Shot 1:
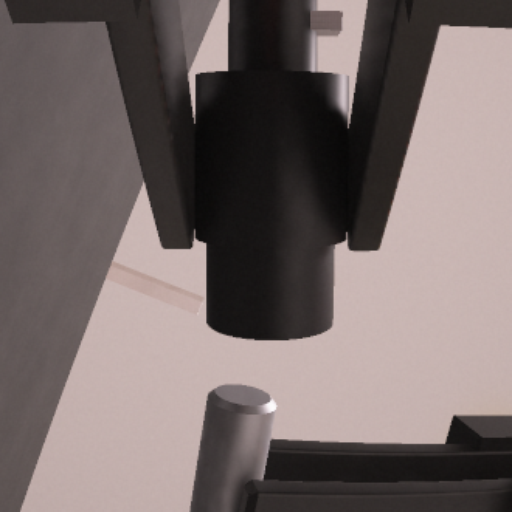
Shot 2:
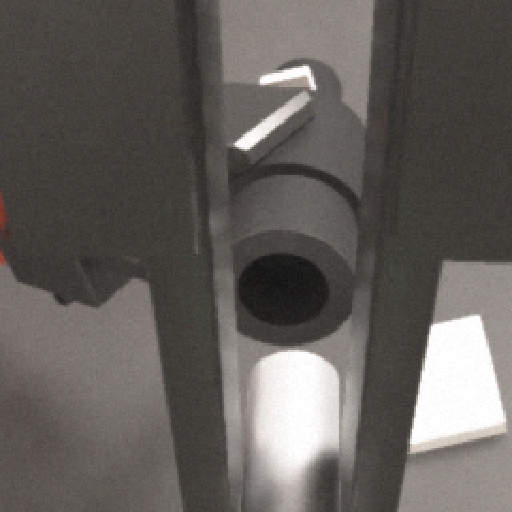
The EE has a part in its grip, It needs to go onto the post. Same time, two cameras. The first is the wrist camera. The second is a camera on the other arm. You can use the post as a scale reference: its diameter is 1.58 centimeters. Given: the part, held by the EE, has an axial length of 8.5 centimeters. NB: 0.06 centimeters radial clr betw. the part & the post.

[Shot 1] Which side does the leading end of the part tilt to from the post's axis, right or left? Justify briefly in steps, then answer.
Leading end at (269, 323)
50 mm back along its center line: (272, 93)
If it were straight, that would be at (308, 96)
The difference has a component of 36.7 px left
At about 4.7 px/mm, that's 36.7 / 4.7 = 7.8 mm
Its back end leans asin(7.8 / 50) = 9° that way, so its leading end points right
Final answer: right
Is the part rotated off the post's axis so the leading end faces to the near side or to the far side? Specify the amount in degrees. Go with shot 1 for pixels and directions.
0 degrees
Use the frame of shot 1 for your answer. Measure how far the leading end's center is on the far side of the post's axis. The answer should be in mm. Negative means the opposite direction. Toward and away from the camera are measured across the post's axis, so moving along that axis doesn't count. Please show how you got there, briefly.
Shot 1: leading end at (269, 323), post at (243, 394)
Shot 2: leading end at (283, 290), post at (294, 375)
Let g be the gap along the axis, d the offset away from shot 1's camera, and s the offset to the right in shot 1
s ≈ 3.1 mm
In shot 1 it looks 16.6 mm out along the axis: 0.93 g + 0.36 d = 16.6
In shot 2 it looks -2.4 mm across the axis (right is positive): 0.95 d - 0.32 s = -2.4
Solving: g = 18.4 mm, d = -1.5 mm
Final answer: -1.5
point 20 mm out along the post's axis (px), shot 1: (257, 311)
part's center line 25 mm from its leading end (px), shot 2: (291, 218)
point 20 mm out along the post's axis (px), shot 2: (296, 293)
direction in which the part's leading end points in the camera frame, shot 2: [-0.08, 0.70, -0.71]
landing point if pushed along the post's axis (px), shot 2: (280, 365)
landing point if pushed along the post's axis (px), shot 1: (256, 399)
